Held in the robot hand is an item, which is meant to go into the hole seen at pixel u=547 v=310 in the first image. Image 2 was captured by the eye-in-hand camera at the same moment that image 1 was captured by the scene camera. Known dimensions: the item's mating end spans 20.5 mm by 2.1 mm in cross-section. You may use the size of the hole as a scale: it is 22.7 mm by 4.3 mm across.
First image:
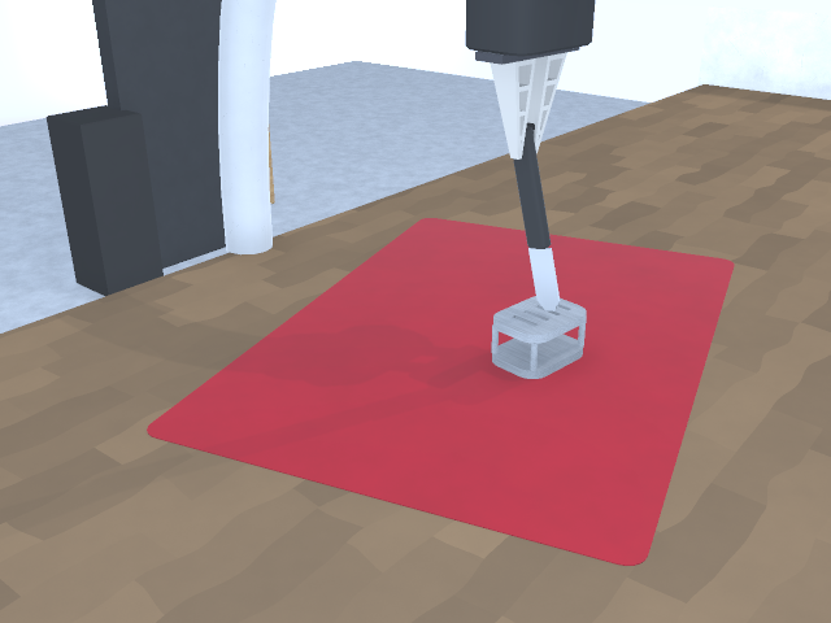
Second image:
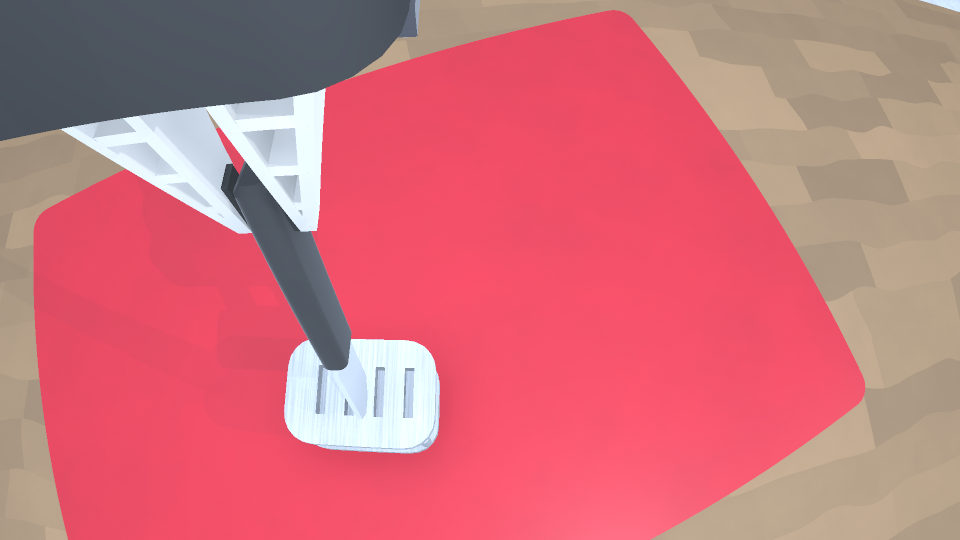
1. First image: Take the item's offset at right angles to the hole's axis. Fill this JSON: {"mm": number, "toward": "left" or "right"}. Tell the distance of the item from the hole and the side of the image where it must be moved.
{"mm": 1.9, "toward": "left"}
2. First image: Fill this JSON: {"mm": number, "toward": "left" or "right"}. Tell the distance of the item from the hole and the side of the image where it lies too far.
{"mm": 1.9, "toward": "right"}
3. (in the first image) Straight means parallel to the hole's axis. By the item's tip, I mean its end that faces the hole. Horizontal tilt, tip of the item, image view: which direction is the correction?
Left
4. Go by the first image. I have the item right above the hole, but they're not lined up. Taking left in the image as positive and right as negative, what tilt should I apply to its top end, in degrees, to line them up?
-12°
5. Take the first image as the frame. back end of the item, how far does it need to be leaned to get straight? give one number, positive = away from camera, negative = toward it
-7°
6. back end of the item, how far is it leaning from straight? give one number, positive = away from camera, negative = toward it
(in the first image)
+7°
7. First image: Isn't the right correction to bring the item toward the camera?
No
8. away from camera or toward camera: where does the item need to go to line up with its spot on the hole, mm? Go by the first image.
away from camera, 7.9 mm
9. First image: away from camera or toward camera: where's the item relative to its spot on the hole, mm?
toward camera, 7.9 mm
